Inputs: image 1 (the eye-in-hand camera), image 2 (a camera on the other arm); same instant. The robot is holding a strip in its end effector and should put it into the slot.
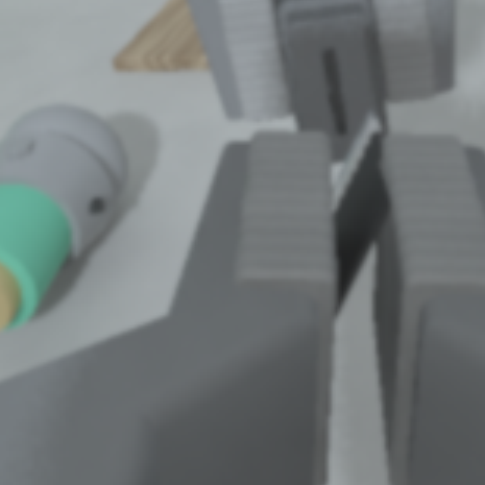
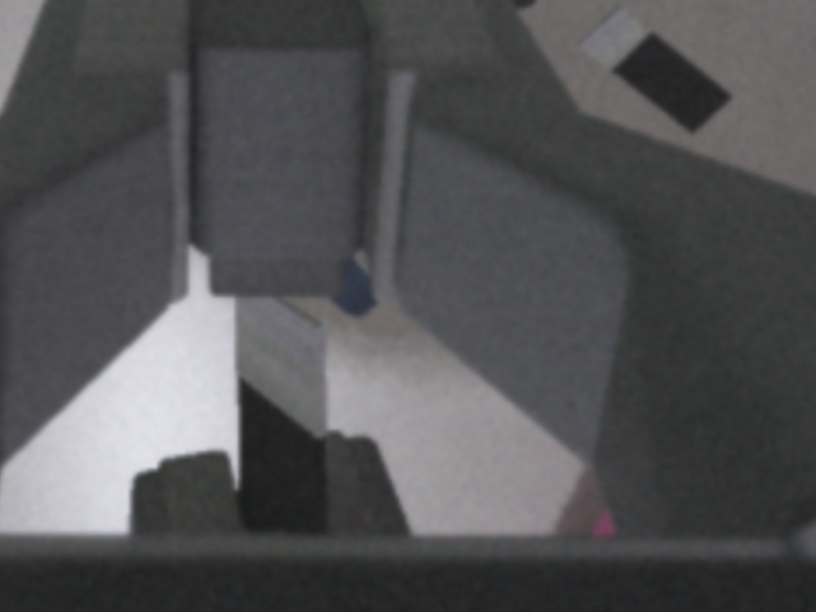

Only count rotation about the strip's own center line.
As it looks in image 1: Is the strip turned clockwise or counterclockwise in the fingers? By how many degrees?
clockwise, 24 deg
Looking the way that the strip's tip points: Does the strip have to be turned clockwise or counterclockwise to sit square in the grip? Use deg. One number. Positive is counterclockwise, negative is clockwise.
24
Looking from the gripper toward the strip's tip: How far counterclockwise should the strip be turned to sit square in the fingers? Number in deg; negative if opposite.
24
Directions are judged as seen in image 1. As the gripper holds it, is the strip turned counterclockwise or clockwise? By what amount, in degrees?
clockwise, 24 deg
